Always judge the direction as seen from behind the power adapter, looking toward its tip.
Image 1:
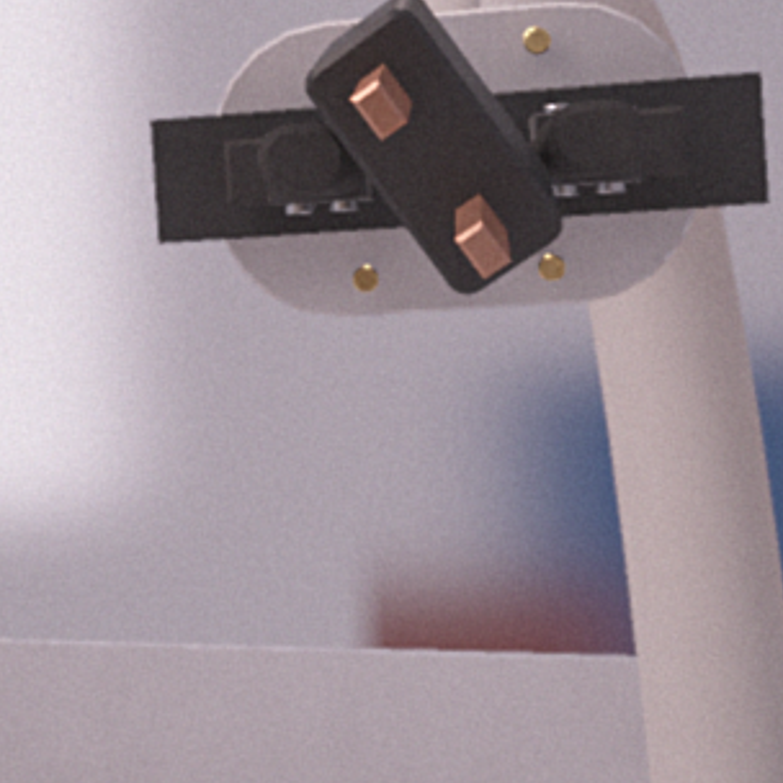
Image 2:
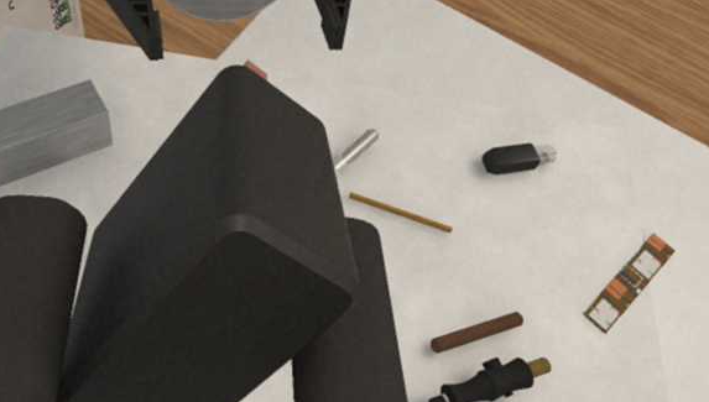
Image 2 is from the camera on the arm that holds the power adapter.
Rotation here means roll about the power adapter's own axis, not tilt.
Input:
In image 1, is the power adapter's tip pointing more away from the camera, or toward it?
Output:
Toward
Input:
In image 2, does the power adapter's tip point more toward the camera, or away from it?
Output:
Away
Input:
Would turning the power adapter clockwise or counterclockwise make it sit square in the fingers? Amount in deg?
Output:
Counterclockwise, 32°
